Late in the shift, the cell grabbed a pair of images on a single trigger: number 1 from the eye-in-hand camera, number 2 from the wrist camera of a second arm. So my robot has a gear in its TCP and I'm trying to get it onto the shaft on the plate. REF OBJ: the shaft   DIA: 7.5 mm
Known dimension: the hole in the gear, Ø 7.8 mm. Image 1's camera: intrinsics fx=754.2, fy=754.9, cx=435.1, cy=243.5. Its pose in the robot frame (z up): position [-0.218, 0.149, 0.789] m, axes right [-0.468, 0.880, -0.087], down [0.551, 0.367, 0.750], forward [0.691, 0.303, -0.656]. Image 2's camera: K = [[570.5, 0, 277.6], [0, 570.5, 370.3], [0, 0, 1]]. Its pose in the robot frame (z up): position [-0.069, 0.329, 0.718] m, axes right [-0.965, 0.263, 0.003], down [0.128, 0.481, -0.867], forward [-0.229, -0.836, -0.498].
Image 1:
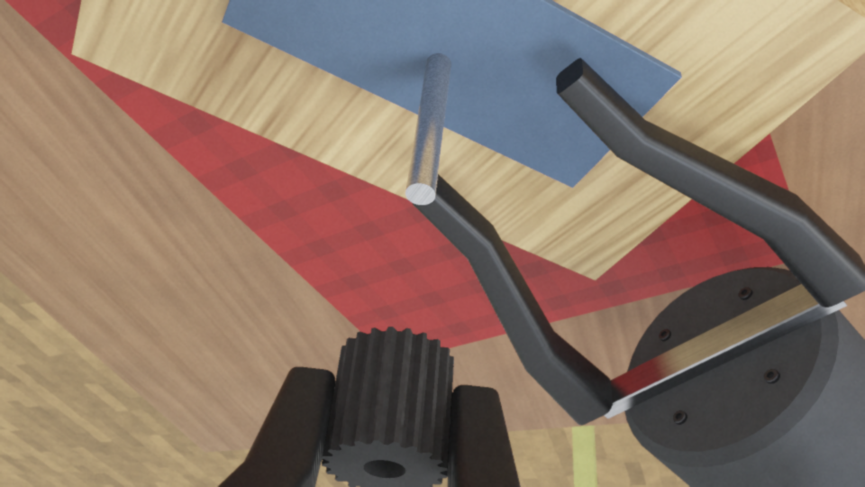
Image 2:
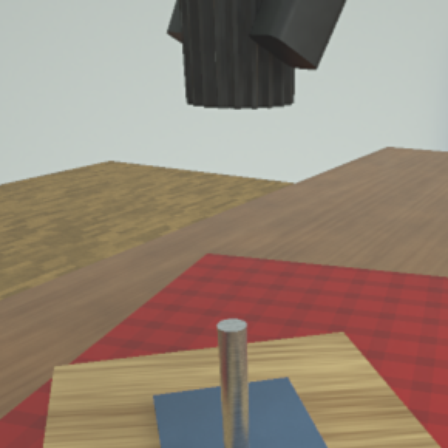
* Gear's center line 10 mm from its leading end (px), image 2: (239, 49)
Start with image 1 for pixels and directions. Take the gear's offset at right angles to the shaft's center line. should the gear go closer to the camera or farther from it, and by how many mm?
farther from the camera, 4.4 mm
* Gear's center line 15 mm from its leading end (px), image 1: (389, 427)
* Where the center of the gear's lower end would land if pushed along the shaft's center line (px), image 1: (422, 181)
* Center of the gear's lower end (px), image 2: (240, 102)
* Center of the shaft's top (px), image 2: (231, 325)
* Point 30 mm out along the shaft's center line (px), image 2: (227, 206)
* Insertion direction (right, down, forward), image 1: [0.09, -0.75, 0.66]
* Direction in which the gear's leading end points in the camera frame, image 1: [0.07, -0.76, 0.65]
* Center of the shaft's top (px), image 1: (420, 194)
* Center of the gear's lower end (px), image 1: (397, 358)
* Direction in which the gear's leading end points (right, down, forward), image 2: [-0.01, 0.85, 0.52]
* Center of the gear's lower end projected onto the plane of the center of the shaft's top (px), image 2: (246, 320)
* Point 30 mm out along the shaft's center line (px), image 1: (407, 288)
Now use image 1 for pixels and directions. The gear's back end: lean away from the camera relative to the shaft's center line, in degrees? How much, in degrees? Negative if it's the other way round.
+1
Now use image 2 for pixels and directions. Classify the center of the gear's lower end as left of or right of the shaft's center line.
Right
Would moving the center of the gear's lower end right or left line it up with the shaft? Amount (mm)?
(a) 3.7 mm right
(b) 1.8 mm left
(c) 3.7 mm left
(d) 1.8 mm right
c
